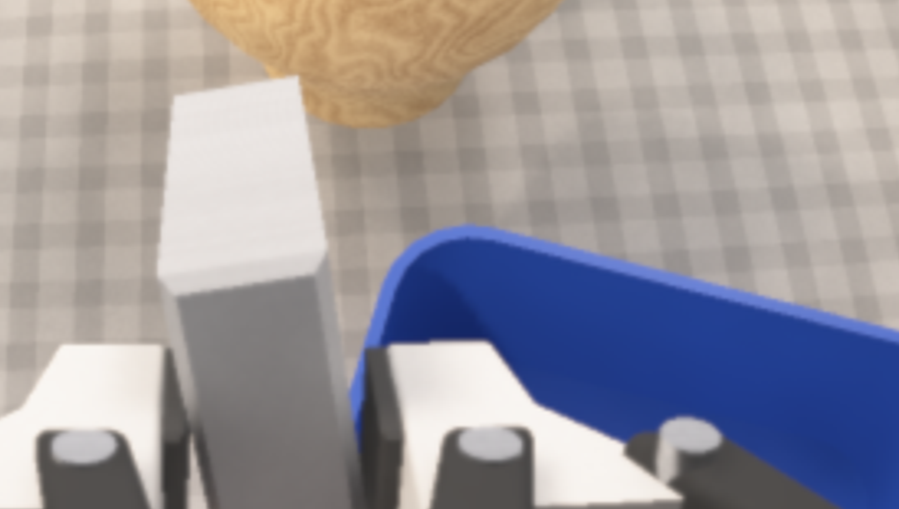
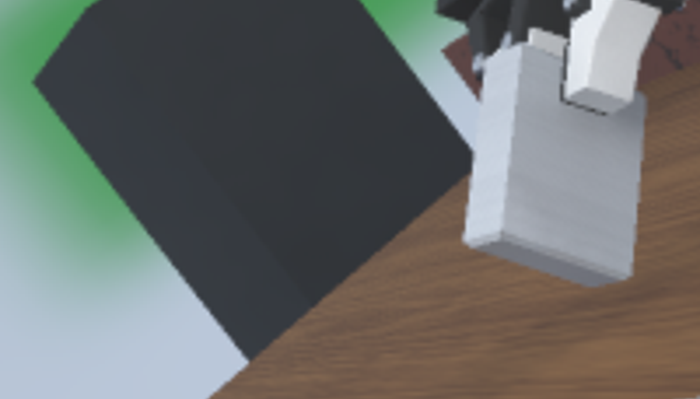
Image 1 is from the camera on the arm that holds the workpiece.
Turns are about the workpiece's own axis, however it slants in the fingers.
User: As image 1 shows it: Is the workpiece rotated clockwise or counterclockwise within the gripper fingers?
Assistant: Counterclockwise
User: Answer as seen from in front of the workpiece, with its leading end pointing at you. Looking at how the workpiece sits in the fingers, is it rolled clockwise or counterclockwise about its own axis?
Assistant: Clockwise
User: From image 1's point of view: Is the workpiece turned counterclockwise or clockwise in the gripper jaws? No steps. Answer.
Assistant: Counterclockwise
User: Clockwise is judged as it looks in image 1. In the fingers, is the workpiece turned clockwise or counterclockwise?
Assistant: Counterclockwise
